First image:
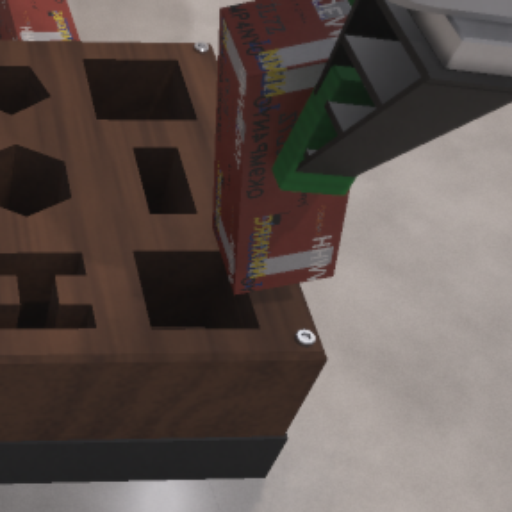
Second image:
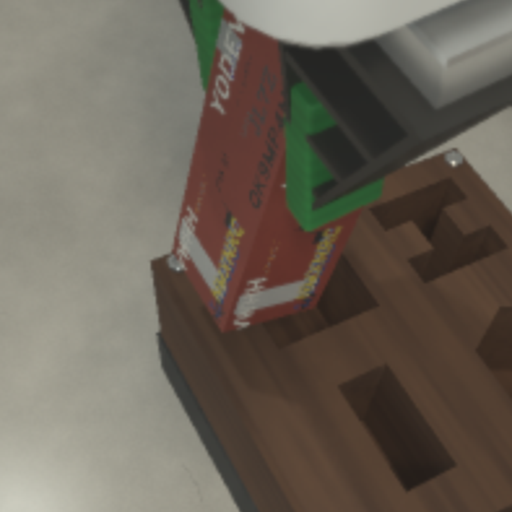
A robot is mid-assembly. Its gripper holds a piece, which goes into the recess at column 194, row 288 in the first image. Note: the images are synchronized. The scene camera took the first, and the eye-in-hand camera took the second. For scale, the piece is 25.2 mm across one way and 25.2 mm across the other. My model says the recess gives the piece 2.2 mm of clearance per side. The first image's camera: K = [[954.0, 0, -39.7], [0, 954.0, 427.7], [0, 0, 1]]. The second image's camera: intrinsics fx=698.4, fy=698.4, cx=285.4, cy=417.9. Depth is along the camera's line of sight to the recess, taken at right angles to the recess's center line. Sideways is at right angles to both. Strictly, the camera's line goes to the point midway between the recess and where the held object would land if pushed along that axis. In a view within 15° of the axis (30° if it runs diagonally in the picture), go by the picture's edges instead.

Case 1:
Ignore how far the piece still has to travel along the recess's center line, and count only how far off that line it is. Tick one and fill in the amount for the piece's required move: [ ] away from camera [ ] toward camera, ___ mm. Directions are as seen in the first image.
Toward camera, 9.2 mm

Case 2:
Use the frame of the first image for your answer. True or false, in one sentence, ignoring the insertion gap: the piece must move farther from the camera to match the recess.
False, it must not move farther from the camera.

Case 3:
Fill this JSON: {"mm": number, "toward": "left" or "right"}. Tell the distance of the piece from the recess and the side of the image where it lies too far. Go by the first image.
{"mm": 15.0, "toward": "right"}

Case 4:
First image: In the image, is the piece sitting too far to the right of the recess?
Yes

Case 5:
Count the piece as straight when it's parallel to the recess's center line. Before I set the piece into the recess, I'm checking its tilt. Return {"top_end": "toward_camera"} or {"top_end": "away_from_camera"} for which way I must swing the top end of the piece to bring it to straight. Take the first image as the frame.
{"top_end": "away_from_camera"}

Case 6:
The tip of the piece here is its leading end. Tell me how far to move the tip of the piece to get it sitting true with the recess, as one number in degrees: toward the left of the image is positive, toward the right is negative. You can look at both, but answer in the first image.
12°
